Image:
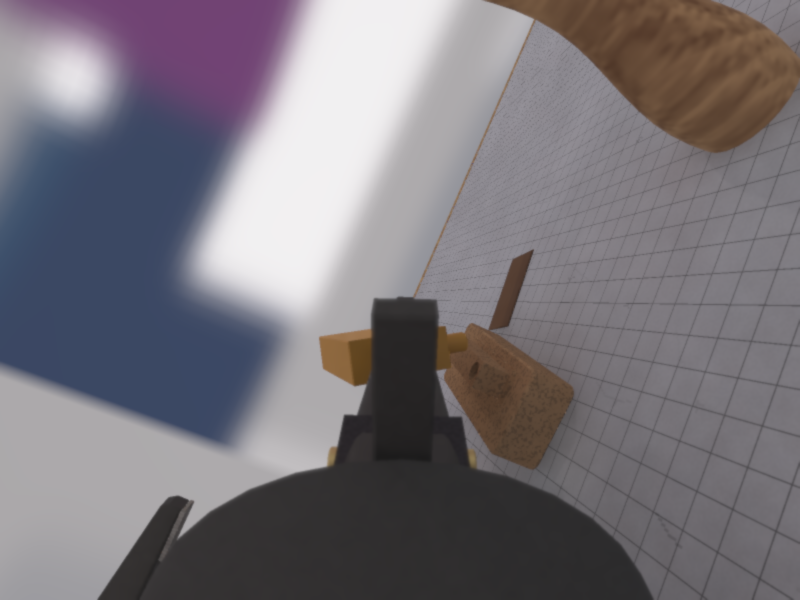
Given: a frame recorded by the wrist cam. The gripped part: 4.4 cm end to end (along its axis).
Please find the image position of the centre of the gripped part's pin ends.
(442, 339)
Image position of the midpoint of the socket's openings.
(461, 356)
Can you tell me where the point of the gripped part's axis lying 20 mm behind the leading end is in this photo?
(395, 347)
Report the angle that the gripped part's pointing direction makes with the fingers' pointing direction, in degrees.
69
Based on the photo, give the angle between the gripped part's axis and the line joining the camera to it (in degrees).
67
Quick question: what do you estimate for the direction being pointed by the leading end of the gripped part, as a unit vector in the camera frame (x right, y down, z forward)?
[0.93, -0.12, 0.34]
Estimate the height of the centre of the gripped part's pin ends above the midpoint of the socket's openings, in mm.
12.4
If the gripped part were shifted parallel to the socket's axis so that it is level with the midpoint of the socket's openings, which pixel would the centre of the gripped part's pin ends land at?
(468, 351)
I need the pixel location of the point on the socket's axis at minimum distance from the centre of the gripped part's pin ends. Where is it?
(434, 345)
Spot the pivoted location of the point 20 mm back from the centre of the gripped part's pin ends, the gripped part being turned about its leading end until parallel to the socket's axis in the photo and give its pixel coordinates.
(397, 319)
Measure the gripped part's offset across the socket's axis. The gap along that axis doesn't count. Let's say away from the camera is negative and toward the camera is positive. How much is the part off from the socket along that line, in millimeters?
+6.3 mm
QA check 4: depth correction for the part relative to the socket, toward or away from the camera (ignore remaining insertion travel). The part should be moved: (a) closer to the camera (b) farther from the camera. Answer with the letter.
b
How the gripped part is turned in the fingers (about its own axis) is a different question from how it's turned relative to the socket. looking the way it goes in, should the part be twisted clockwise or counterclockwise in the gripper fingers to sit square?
clockwise
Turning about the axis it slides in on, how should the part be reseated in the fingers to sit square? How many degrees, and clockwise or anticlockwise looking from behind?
24 degrees clockwise
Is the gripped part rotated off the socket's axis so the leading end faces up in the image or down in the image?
up
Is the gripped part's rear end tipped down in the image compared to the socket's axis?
yes
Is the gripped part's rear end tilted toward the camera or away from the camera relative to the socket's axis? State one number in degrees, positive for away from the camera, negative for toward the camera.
-11
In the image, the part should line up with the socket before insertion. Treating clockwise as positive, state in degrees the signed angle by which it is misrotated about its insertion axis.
-14°
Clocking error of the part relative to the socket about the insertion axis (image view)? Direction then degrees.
CCW 14 deg
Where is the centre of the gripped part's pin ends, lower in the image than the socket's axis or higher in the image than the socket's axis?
higher
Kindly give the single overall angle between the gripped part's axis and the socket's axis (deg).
32
